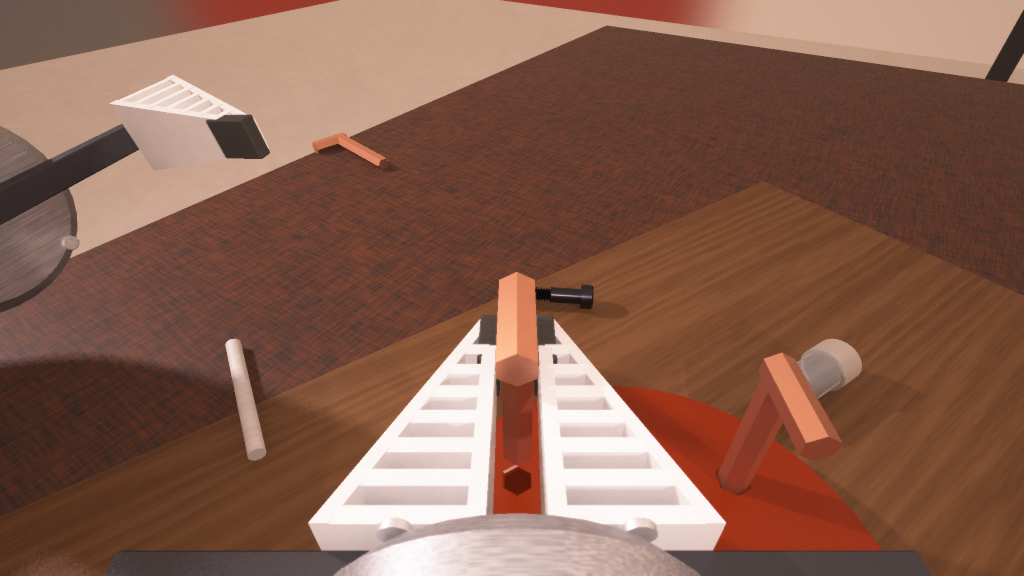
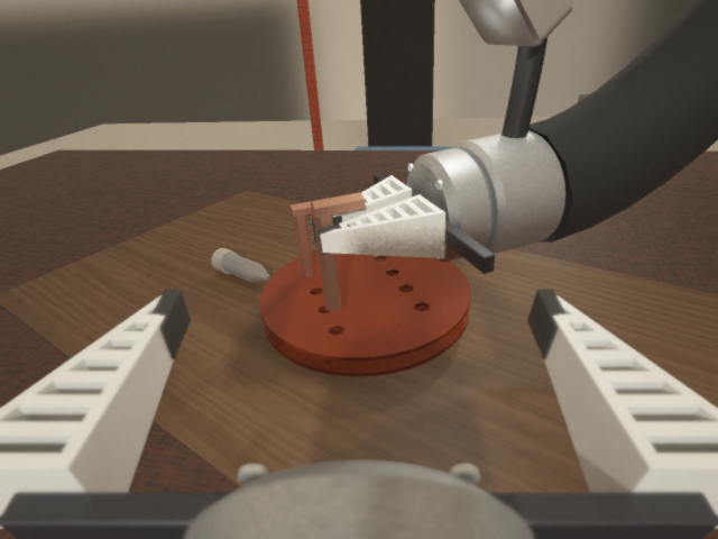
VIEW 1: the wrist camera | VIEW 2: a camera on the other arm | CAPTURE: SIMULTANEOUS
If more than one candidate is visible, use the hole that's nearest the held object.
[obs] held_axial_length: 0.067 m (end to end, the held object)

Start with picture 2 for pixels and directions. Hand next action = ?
It's lined up and straight, so guide it straight in.
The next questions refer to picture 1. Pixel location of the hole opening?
[517, 479]
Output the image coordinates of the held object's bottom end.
[517, 452]
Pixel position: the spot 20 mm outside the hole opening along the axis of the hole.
[517, 444]
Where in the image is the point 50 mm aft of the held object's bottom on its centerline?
[517, 338]
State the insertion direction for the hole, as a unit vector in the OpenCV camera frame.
[0.00, 0.77, 0.63]
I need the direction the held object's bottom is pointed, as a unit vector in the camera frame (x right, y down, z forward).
[0.00, 0.77, 0.63]
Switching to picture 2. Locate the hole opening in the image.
[336, 329]
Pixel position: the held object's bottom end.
[333, 308]
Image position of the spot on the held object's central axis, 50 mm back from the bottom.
[324, 230]
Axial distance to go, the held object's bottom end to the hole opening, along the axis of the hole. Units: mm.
16 mm
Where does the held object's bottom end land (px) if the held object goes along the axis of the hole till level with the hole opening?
[336, 329]
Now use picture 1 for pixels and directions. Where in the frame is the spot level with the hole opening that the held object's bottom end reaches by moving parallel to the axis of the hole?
[517, 479]
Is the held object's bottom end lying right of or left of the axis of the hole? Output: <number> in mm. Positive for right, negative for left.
0
